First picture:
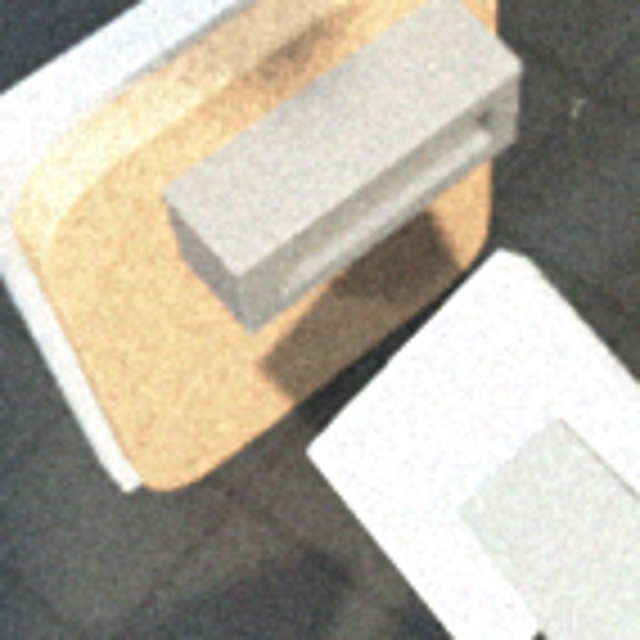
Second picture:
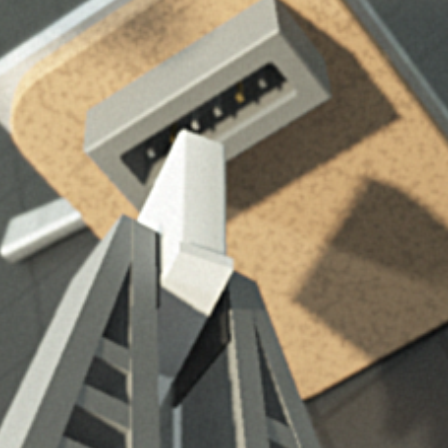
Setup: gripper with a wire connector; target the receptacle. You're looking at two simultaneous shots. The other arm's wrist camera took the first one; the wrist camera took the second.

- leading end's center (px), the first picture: [415, 353]
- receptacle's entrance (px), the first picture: [386, 203]
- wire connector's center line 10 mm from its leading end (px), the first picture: [478, 429]
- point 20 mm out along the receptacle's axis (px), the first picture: [516, 340]
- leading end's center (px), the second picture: [167, 211]
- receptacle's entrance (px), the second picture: [207, 125]
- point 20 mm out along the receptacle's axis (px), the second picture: [211, 202]
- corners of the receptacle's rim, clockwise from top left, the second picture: [117, 156], [271, 59], [298, 93], [145, 188]
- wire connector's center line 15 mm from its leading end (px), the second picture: [164, 280]
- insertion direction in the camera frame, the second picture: [-0.03, -0.43, 0.90]
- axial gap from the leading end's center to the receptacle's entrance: 14 mm
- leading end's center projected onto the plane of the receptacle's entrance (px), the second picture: [166, 156]
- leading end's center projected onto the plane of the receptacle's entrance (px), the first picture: [323, 253]

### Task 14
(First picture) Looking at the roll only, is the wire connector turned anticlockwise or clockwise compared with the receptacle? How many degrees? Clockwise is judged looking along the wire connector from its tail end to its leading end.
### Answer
32° anticlockwise

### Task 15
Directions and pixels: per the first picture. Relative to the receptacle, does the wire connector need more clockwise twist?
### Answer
Yes.

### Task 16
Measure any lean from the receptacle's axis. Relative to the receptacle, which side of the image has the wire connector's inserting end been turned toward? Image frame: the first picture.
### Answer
Right

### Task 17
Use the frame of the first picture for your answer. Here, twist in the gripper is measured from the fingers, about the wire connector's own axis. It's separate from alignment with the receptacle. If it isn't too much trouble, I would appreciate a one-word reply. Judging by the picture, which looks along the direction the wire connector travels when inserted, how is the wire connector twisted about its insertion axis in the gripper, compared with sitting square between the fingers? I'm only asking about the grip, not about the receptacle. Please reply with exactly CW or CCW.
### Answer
CCW

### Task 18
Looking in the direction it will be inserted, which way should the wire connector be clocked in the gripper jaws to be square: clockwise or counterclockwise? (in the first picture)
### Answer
Clockwise

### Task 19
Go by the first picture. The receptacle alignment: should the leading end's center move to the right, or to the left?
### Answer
right

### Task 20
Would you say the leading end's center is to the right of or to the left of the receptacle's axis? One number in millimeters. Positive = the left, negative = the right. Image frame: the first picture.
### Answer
8

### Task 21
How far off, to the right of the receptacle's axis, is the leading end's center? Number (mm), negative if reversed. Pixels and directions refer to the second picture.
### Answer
-6

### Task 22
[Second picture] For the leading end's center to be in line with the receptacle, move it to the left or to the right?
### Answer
right
